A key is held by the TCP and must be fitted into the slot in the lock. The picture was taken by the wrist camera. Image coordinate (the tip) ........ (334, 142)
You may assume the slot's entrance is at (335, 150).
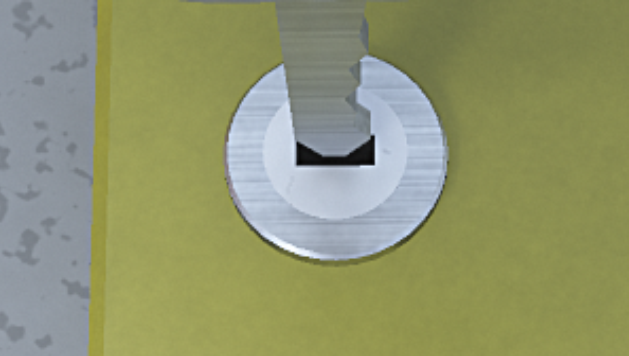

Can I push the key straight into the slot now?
Yes. It's lined up and straight, so guide it straight in.
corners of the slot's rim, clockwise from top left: (295, 136), (374, 135), (375, 165), (295, 166)
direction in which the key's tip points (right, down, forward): [0.00, 0.17, 0.98]
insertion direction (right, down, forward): [0.00, 0.17, 0.99]
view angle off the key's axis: 26 degrees
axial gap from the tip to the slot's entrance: 1.8 mm
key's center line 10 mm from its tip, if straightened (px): (330, 82)
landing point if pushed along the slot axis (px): (335, 152)
